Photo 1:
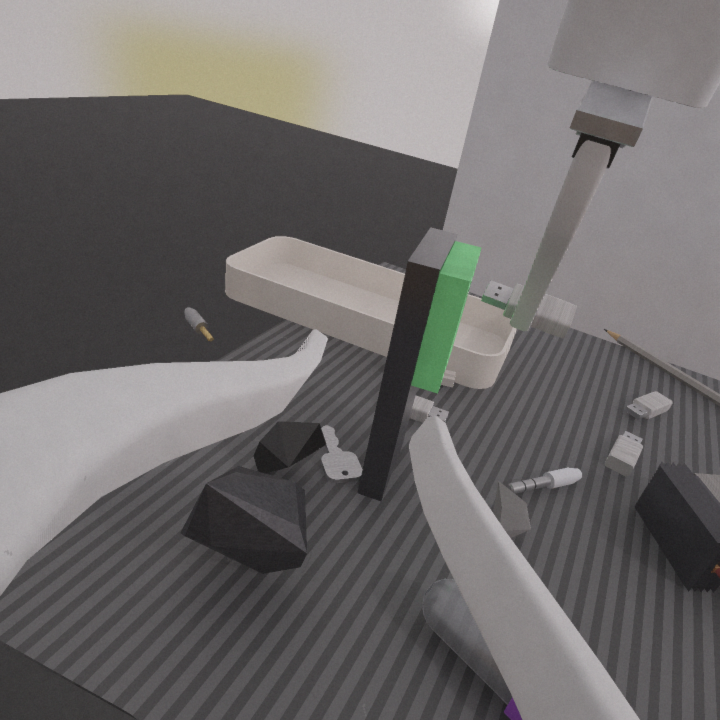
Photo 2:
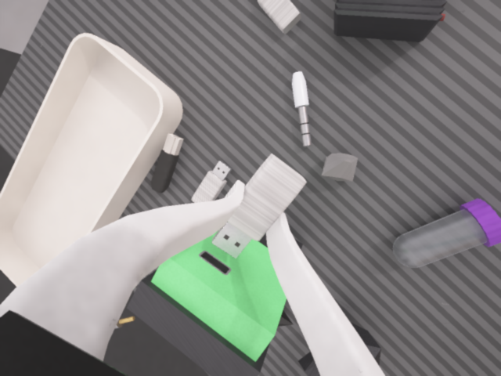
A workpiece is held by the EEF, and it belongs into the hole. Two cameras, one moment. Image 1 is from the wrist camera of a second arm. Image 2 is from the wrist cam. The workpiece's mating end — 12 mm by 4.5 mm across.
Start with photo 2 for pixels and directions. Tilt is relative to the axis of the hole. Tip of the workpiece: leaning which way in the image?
Left
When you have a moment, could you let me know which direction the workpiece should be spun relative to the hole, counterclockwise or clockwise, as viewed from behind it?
Clockwise
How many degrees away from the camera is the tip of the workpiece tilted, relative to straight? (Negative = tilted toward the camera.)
-2°
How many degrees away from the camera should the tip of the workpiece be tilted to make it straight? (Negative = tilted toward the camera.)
2°
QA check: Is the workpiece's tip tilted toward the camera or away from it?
The tip is tilted 2° toward the camera.
